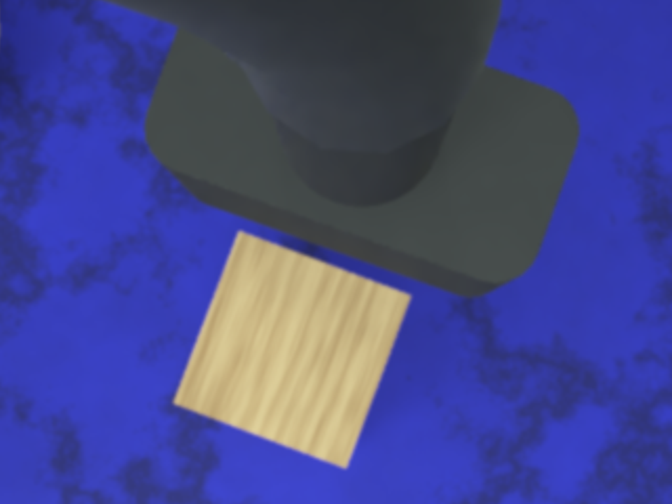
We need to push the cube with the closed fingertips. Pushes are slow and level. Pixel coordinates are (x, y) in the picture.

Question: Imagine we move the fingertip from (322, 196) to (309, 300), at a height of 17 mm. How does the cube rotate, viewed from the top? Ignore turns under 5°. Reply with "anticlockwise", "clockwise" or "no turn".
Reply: no turn
